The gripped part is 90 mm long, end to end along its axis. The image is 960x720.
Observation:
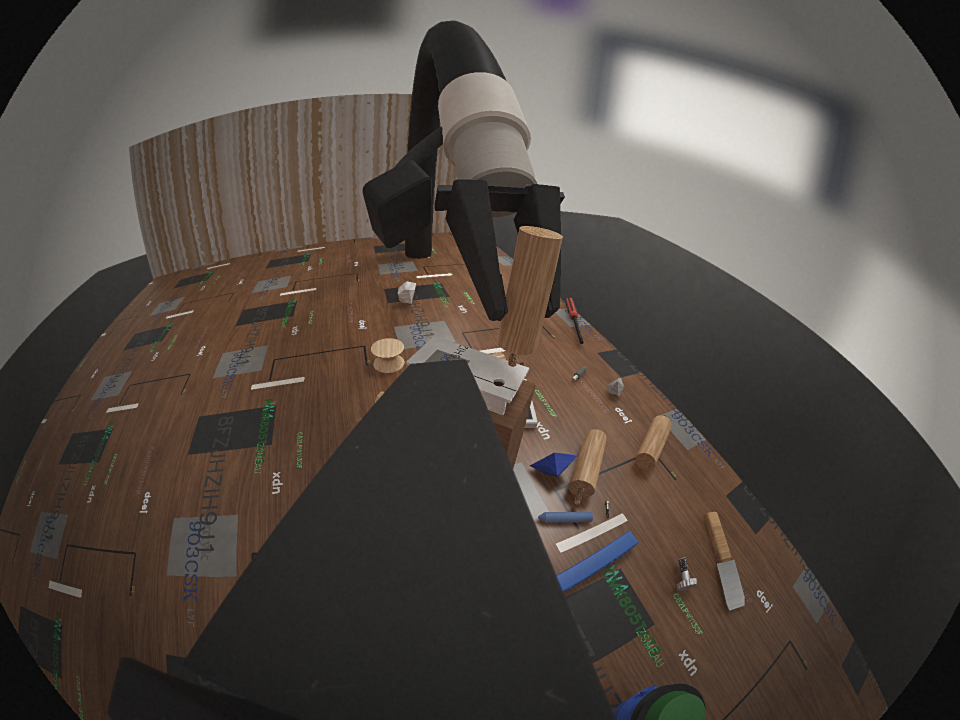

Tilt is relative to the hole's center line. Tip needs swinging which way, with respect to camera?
Away from the camera.

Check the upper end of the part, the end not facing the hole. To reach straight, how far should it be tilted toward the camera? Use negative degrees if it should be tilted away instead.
2°

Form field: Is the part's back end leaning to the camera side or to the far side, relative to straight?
The back end leans 2° to the far side.

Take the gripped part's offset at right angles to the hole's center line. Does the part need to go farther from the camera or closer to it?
Closer to the camera, by 11.0 mm.

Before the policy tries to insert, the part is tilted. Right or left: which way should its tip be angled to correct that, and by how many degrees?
Right, 3 degrees

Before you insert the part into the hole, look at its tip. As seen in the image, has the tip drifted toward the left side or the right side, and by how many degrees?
The left side, 3 degrees

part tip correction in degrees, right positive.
3

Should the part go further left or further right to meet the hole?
left

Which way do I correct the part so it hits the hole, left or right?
left
